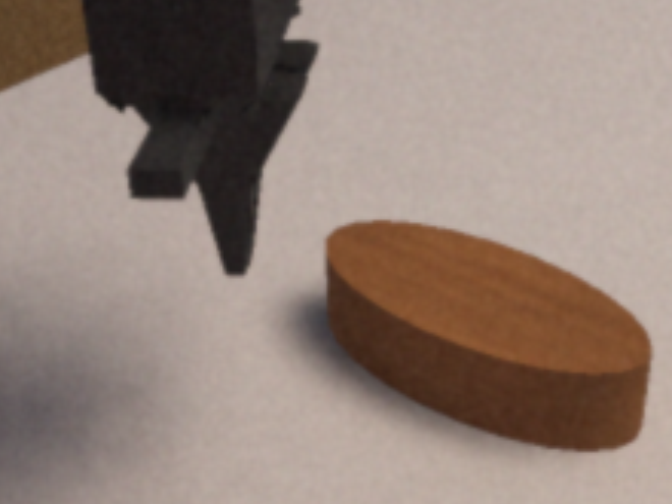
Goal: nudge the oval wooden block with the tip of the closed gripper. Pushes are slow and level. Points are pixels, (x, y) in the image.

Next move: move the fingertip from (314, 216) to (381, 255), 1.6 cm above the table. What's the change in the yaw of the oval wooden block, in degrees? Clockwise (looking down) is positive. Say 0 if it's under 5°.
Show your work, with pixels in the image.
In the image, it goes mostly right.
The center of mass is at (476, 327). Projected to the push's height, it's at (477, 310).
The push's line passes through the center of mass.
Pushing right, through the center of mass, slides it with almost no turn.
Answer: 0
